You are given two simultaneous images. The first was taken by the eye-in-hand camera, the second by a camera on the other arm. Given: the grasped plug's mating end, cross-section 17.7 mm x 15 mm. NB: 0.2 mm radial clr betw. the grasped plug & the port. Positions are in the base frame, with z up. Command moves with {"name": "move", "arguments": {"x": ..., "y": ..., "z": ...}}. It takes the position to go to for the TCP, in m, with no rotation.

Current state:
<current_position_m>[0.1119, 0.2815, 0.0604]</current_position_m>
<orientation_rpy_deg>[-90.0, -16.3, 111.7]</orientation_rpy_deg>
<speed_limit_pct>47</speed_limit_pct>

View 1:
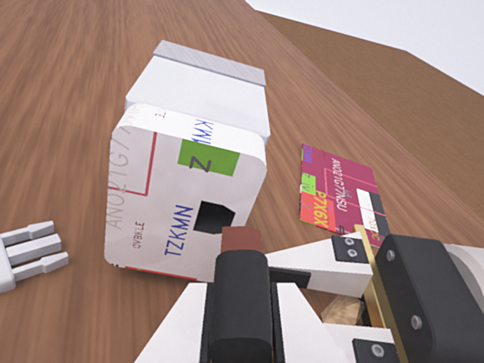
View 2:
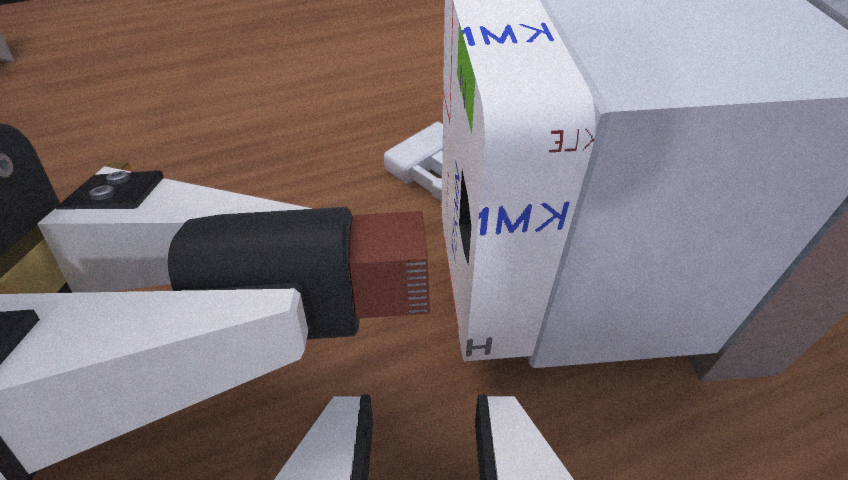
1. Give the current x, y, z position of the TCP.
[0.1119, 0.2815, 0.0604]
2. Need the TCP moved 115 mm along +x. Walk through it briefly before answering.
Now at [0.1119, 0.2815, 0.0604]
Move by [0.1150, 0.0000, 0.0000]
x: 0.1119 + 0.1150 = 0.2269
y: 0.2815 + 0.0000 = 0.2815
z: 0.0604 + 0.0000 = 0.0604
Answer: {"name": "move", "arguments": {"x": 0.2269, "y": 0.2815, "z": 0.0604}}
